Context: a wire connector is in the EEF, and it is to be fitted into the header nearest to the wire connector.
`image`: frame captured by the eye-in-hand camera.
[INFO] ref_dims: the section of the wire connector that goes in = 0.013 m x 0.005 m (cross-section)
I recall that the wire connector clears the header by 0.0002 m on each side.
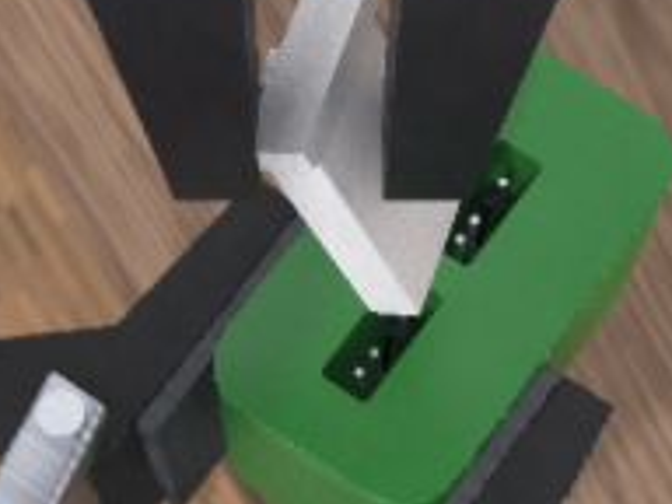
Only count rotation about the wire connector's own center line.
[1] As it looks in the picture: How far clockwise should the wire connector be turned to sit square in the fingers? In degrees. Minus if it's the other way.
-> -21
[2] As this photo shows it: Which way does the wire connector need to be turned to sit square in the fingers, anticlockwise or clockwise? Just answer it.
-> Anticlockwise
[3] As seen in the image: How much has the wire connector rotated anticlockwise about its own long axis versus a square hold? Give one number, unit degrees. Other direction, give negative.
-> -21
